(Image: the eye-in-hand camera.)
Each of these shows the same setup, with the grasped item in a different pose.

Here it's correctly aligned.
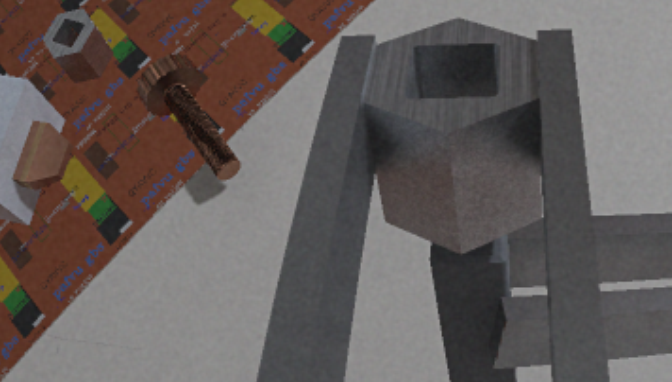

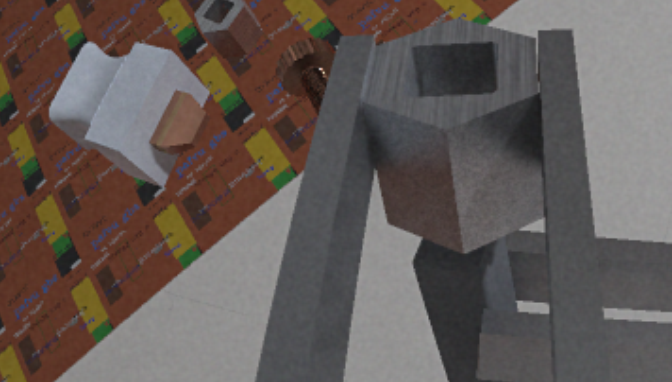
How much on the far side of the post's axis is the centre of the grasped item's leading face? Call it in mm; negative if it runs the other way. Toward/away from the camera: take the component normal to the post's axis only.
0.3
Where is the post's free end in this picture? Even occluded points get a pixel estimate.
(456, 238)

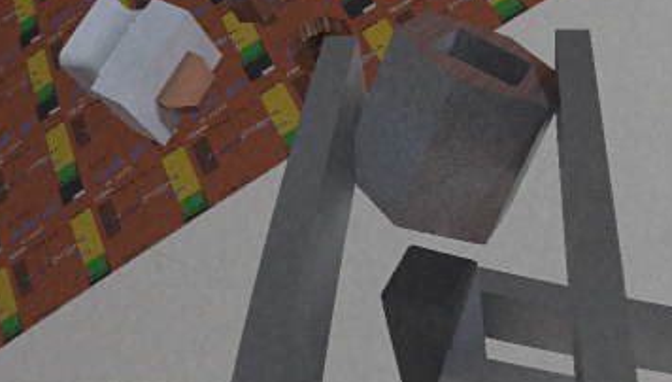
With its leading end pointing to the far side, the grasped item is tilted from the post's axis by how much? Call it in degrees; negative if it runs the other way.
-11
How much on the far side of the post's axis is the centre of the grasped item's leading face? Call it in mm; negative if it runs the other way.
3.6
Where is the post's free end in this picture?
(428, 276)

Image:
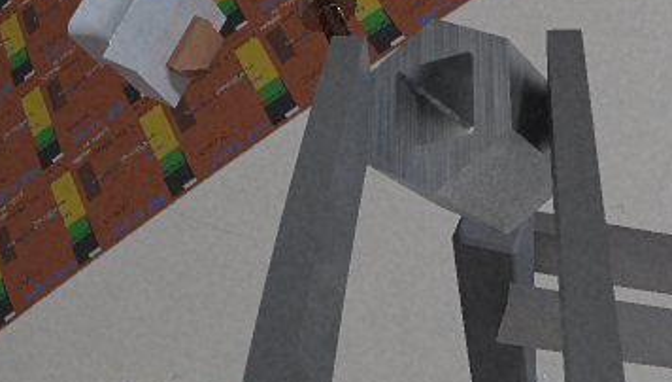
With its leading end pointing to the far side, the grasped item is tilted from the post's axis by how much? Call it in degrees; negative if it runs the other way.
22
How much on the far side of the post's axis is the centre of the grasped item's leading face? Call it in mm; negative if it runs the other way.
-3.9
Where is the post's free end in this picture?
(492, 219)

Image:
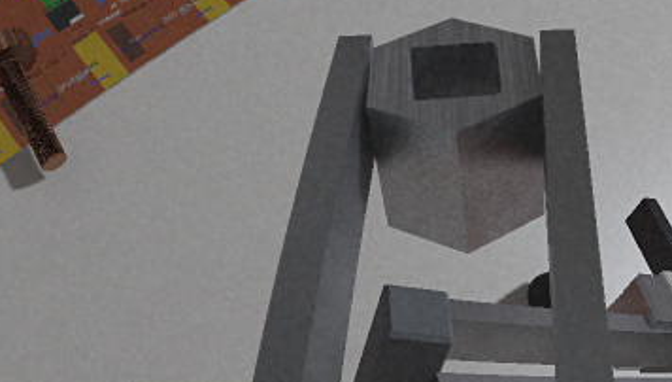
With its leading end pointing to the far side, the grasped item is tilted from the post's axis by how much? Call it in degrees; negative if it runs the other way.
8
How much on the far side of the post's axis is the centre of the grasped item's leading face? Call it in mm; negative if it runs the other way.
0.0
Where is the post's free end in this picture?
(419, 310)

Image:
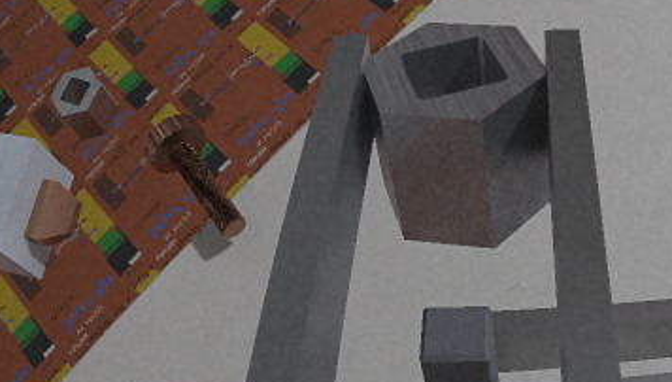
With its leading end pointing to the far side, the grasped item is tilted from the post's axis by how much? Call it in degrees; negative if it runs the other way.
-2
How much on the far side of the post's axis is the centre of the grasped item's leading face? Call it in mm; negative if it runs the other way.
3.4
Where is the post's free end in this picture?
(455, 330)

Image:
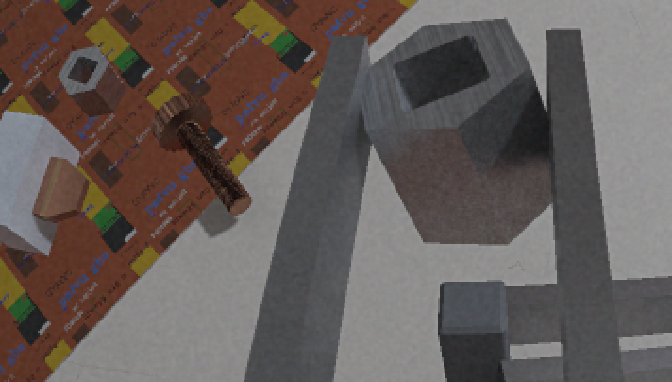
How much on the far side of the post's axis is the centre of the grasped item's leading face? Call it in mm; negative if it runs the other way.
-3.1
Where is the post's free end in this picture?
(471, 303)

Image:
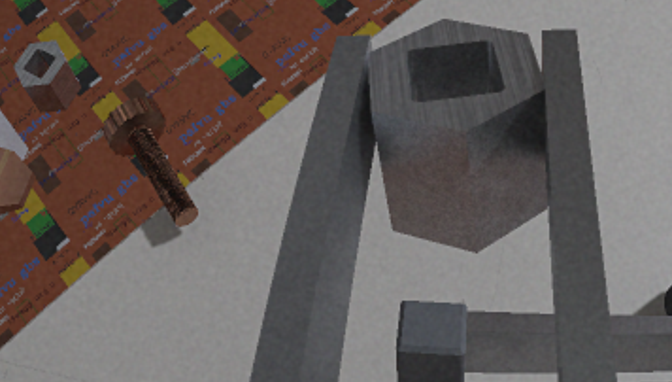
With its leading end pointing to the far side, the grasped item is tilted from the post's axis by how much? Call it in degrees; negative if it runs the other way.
3
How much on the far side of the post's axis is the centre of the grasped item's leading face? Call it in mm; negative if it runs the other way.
0.6
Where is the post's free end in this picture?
(432, 324)
